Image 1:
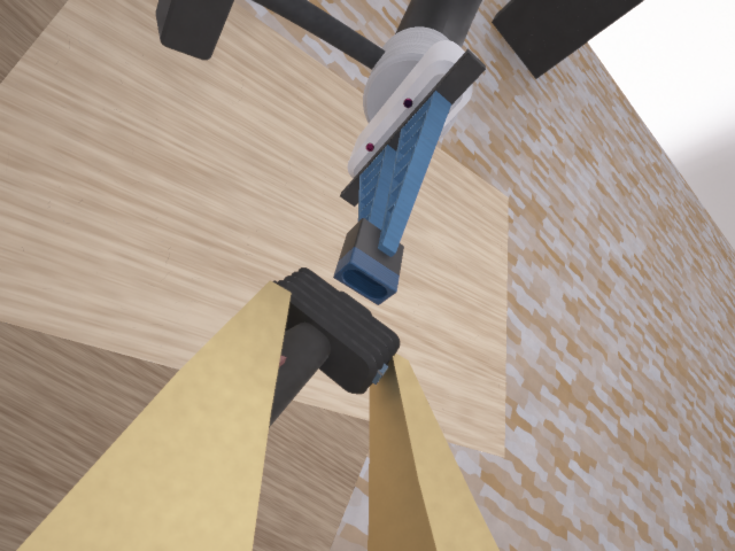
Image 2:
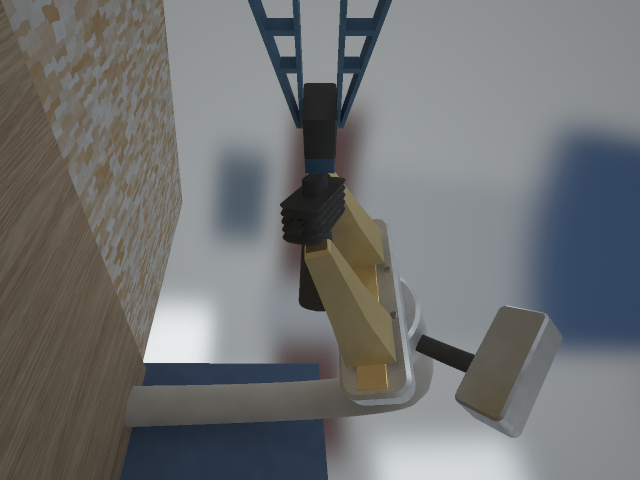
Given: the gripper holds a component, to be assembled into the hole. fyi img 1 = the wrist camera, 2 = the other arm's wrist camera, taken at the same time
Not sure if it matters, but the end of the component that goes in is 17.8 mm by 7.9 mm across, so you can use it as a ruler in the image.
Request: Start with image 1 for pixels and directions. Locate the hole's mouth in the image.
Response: (364, 285)

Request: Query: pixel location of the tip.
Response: (353, 308)

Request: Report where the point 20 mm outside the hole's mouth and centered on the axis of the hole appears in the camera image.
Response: (354, 328)

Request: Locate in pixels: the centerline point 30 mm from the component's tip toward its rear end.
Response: (300, 352)

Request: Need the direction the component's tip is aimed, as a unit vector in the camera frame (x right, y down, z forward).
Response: [0.51, -0.38, 0.77]

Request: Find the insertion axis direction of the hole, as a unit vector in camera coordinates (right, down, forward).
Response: [0.17, -0.71, 0.68]

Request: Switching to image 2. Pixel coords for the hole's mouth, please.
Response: (319, 155)

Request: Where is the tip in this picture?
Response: (314, 175)

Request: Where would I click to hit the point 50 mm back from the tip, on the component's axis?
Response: (318, 270)

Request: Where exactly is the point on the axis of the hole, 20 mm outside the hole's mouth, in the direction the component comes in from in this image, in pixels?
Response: (319, 188)

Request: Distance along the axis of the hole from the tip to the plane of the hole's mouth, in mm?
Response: 10.6 mm

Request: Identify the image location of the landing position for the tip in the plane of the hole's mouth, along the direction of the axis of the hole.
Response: (314, 157)

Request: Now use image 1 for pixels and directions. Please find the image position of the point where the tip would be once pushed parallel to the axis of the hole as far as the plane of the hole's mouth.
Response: (358, 286)

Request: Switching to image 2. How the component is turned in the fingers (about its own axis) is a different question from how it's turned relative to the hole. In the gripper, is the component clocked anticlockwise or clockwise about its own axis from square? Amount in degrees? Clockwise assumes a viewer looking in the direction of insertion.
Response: anticlockwise, 19 deg

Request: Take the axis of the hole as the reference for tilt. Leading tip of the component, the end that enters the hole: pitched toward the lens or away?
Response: Away

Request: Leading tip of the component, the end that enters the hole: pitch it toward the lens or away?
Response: Toward the lens

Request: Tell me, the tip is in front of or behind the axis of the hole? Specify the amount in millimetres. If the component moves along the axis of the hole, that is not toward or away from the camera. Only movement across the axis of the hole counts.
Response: in front, 1.2 mm

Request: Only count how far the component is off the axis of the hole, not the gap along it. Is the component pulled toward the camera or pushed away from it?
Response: pulled

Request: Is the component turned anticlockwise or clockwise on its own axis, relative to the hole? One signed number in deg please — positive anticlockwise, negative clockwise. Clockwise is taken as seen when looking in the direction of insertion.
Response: +20

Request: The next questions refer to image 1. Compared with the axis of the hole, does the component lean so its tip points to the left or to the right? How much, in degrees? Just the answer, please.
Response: right, 24 deg
